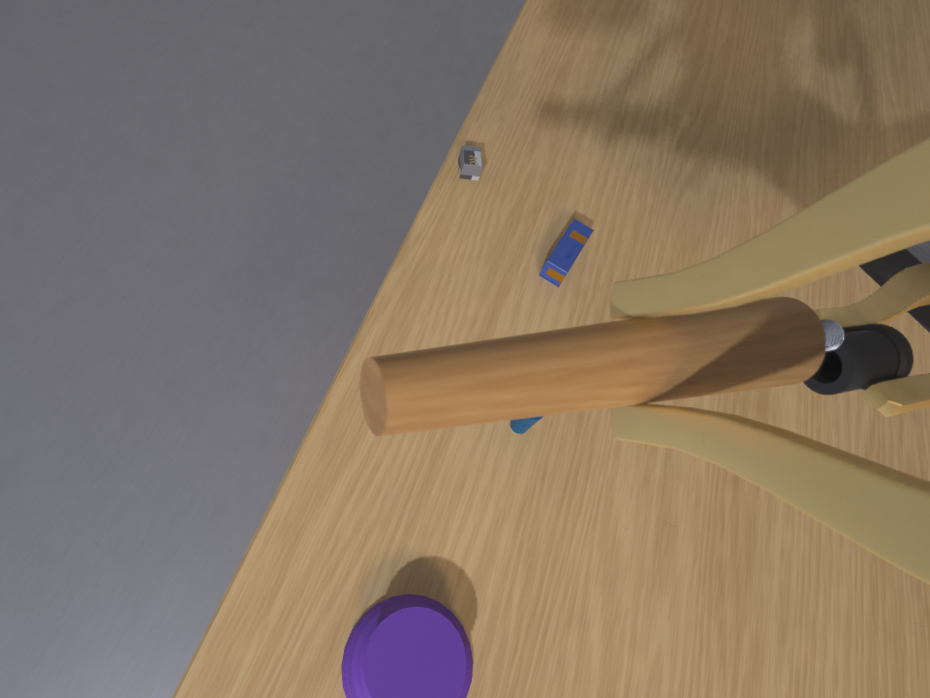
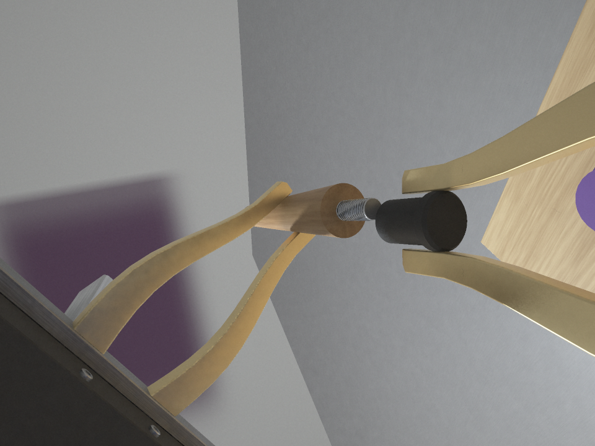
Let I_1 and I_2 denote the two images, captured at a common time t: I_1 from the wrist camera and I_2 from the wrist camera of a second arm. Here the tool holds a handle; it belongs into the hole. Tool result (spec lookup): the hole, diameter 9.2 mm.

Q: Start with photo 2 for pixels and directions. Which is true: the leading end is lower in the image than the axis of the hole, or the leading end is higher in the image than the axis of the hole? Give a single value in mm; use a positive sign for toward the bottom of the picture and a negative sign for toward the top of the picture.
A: -4.5
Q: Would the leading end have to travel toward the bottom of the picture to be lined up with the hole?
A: yes
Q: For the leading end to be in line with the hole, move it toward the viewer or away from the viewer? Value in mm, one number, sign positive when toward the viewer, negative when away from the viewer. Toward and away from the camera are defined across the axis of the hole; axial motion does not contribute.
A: -7.1
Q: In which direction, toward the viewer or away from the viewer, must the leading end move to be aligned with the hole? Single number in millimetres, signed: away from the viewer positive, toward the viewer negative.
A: 7.1
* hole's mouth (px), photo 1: (824, 365)
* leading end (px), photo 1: (829, 334)
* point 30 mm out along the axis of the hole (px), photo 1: (744, 379)
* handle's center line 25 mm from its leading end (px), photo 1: (762, 343)
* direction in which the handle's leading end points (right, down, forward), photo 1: [0.88, -0.09, 0.46]
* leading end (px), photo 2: (373, 209)
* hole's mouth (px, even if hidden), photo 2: (392, 221)
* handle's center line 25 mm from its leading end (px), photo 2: (334, 211)
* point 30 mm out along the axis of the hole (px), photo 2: (344, 221)
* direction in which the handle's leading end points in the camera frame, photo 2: [0.45, 0.00, -0.90]
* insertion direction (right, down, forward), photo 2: [0.45, 0.00, -0.90]
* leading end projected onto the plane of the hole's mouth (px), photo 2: (375, 208)
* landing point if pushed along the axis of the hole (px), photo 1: (832, 334)
